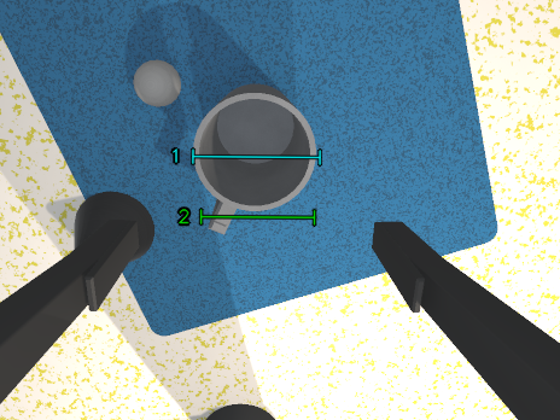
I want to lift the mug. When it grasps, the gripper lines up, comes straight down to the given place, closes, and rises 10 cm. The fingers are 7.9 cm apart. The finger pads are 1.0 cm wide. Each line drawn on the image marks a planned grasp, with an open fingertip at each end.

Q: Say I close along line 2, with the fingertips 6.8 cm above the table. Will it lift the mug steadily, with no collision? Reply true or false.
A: true
